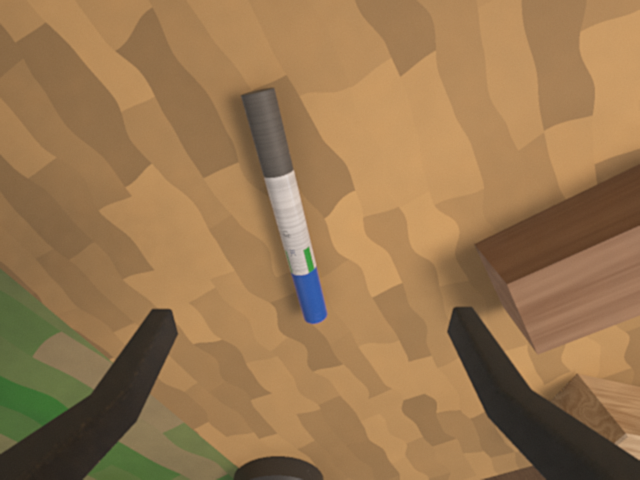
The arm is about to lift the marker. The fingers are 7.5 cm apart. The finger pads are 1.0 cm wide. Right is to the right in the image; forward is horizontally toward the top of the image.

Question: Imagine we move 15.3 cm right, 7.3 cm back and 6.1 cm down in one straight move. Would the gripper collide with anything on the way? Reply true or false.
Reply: false
